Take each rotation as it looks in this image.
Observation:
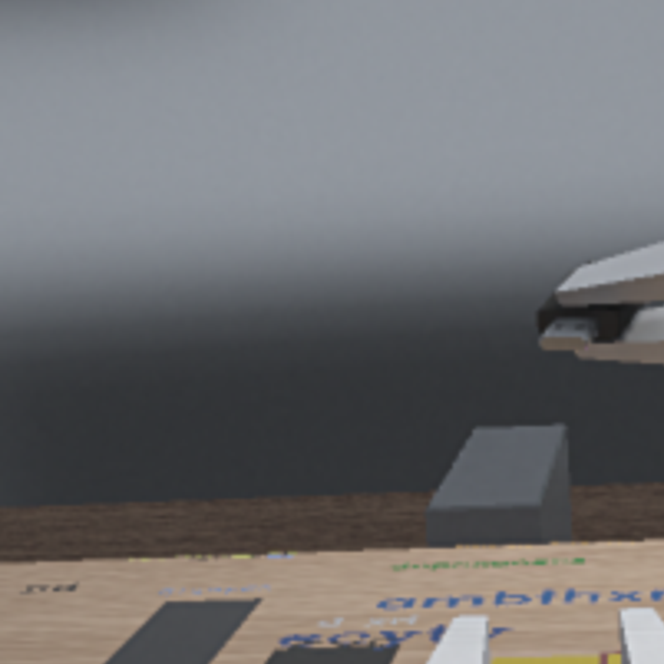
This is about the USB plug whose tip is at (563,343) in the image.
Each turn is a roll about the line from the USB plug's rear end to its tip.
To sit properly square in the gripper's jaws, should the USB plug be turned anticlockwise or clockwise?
Anticlockwise

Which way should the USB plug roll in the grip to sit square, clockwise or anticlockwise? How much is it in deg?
Anticlockwise, 9 degrees
